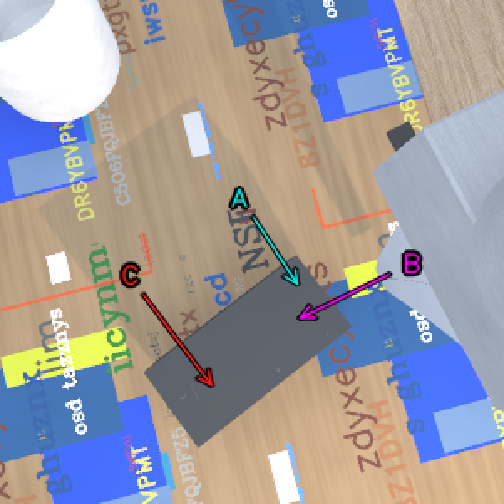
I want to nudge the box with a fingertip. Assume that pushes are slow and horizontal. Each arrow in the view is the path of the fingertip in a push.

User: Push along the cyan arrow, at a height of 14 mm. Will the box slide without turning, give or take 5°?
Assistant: No
